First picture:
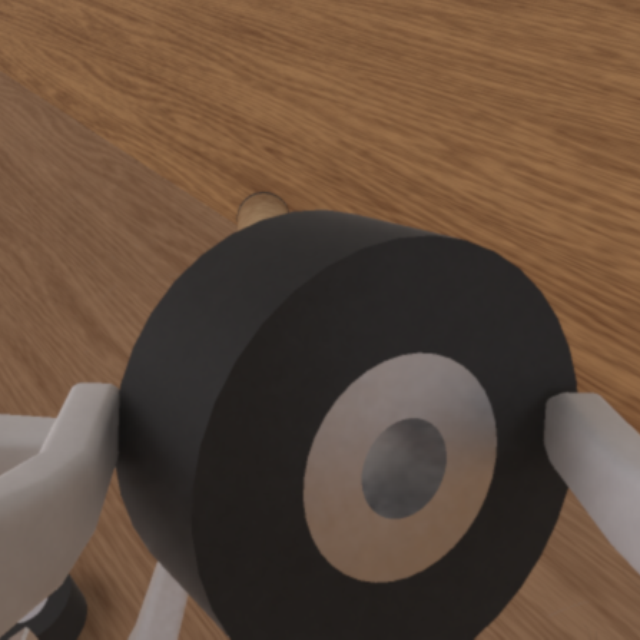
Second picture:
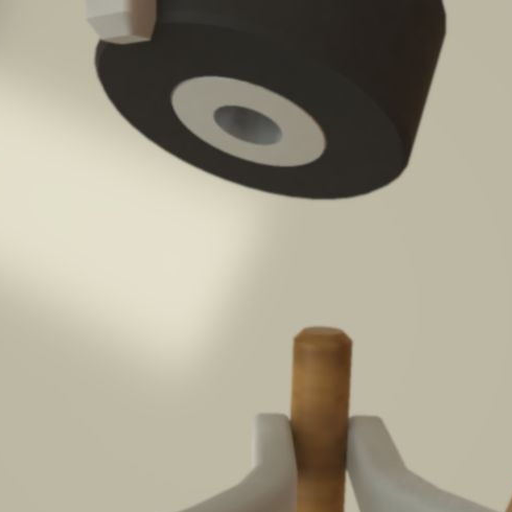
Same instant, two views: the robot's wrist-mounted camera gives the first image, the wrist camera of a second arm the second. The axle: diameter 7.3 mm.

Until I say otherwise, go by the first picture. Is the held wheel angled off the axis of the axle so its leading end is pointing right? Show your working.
Leading end at [299, 408]
10 mm back along its center line: [354, 439]
If it were straight, that would be at [305, 445]
The difference has a component of 50.0 px right
At about 10.63 px/mm, that's 50.0 / 10.63 = 4.7 mm
Its rear end leans asin(4.7 / 10) = 28° that way, so its leading end points left
Final answer: no
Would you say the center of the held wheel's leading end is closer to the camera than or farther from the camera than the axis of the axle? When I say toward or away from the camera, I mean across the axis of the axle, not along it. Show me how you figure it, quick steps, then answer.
The first picture: leading end at [299, 408], axle at [287, 433]
The second picture: leading end at [247, 125], axle at [323, 330]
Let g be the gap along the axis, d the offset away from the first picture's camera, and s the offset to the right in the first picture
s ≈ 1.7 mm
In the first picture it looks -2.5 mm out along the axis: 0.37 g + 0.93 d - 0.02 s = -2.5
In the second picture it looks 25.7 mm out along the axis: 0.98 g - 0.08 d + 0.18 s = 25.7
Solving: g = 24.9 mm, d = -12.6 mm
Final answer: closer
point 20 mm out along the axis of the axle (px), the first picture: [295, 501]
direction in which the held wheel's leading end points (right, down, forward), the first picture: [-0.46, -0.15, 0.88]
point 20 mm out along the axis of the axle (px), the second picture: [330, 165]
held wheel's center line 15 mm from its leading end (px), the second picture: [282, 27]
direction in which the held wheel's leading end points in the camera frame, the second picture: [-0.31, 0.93, -0.22]
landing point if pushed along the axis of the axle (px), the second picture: [243, 317]
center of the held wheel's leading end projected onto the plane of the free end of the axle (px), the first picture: [289, 340]
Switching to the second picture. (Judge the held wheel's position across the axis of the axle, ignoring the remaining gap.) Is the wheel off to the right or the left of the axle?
It's off to the left.
